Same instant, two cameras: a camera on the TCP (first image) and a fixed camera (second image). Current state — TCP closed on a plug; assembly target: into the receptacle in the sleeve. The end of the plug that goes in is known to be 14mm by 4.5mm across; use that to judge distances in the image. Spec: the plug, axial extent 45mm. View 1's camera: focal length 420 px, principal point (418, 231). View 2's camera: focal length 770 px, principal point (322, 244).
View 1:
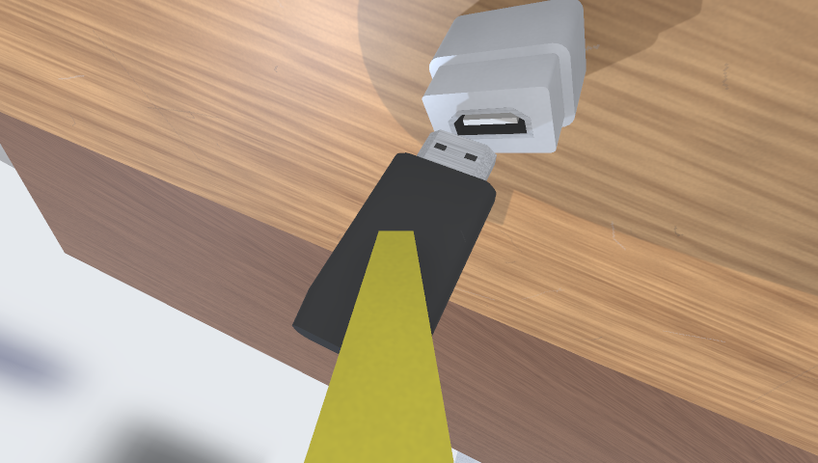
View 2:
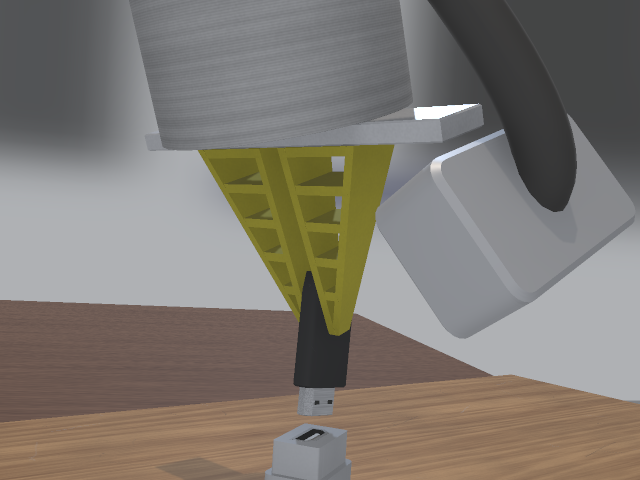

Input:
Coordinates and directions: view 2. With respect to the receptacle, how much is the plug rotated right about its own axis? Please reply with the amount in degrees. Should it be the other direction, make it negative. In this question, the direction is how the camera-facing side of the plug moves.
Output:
-21
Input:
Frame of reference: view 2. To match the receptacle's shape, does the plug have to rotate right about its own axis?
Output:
yes
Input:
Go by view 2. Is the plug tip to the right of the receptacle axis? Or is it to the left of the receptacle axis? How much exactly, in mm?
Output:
right, 1.3 mm
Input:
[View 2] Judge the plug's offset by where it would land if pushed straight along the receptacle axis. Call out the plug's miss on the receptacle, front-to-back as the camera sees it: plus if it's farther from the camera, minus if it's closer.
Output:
+3.3 mm
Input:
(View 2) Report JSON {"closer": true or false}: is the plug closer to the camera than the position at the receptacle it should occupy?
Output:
{"closer": false}
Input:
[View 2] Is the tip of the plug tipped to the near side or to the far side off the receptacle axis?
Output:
near side
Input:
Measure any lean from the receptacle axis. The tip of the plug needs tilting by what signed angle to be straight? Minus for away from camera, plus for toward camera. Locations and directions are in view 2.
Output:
-5°
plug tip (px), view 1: (463, 144)
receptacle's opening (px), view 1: (488, 124)
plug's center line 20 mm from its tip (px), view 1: (419, 222)
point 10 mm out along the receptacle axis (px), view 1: (474, 159)
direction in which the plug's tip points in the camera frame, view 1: [0.43, -0.78, 0.45]
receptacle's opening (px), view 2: (311, 435)
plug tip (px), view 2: (317, 414)
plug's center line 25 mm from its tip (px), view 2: (324, 336)
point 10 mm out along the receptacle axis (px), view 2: (313, 403)
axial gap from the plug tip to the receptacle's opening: 5.8 mm
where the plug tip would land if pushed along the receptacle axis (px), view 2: (316, 432)
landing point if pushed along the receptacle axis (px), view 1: (471, 124)
